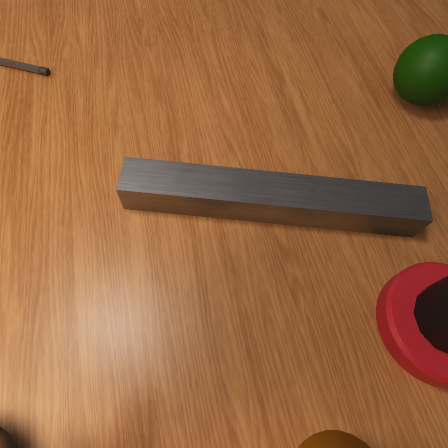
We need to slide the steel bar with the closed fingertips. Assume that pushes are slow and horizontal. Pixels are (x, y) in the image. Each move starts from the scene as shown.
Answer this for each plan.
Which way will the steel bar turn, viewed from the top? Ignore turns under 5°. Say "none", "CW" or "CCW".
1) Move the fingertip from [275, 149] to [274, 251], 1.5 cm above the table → CW
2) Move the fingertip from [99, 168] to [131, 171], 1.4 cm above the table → none
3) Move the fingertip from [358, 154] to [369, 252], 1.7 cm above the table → CW
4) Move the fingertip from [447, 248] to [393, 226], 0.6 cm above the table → none
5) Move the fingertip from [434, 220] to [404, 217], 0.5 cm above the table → none
